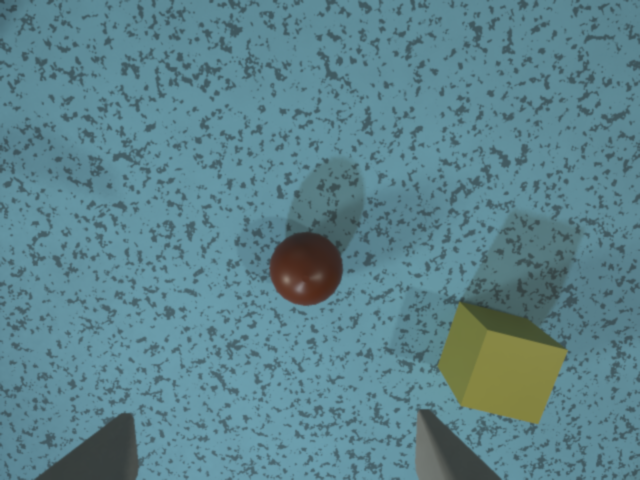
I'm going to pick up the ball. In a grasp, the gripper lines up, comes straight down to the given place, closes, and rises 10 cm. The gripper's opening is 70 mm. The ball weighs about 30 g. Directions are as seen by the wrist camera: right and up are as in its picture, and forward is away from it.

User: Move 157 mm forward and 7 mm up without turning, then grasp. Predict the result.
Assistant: It slips out as the fingers close.
